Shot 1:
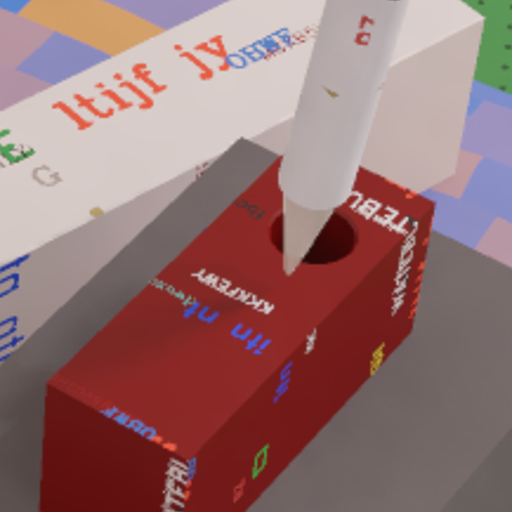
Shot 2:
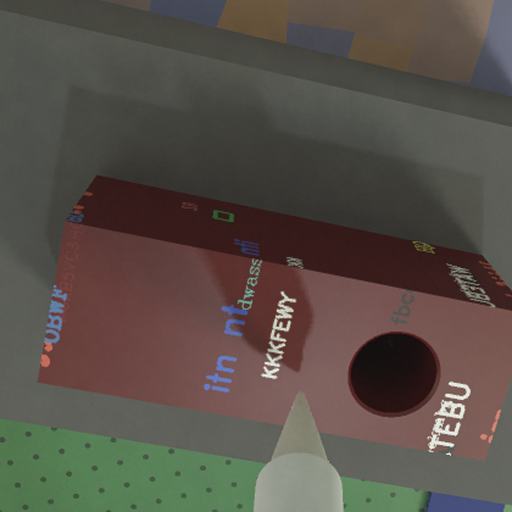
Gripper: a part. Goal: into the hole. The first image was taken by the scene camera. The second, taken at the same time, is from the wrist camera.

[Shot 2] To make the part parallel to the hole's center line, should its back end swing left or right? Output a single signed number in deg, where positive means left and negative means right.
-6

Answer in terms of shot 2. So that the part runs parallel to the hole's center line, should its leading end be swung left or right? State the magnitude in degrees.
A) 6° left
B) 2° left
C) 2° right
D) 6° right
A

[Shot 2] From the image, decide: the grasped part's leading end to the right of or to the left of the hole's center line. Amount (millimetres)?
left, 16.4 mm

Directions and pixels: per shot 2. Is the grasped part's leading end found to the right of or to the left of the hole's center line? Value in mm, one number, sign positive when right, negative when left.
-16.4

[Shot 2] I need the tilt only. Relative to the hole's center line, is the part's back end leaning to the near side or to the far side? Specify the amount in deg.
far side, 5°

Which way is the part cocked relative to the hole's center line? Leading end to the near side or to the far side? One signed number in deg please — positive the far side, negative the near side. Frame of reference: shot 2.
-5

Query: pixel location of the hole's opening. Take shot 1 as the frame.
x=312, y=232

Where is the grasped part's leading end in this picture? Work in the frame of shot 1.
x=288, y=272

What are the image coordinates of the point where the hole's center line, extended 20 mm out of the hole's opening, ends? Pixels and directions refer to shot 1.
x=325, y=148

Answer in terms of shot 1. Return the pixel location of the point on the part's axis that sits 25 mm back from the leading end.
x=316, y=177

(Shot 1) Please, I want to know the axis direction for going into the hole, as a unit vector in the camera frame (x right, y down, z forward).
[-0.01, 0.69, 0.72]

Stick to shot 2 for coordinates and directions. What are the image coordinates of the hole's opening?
x=394, y=375

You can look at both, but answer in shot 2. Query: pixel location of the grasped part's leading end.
x=300, y=394

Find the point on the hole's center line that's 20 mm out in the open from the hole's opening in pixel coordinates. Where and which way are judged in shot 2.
x=415, y=432

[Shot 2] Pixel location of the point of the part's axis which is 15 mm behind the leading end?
x=299, y=450

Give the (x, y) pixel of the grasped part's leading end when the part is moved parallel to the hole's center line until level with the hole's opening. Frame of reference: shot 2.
x=299, y=381

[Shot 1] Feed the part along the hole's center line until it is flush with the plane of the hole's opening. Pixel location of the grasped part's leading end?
x=285, y=292
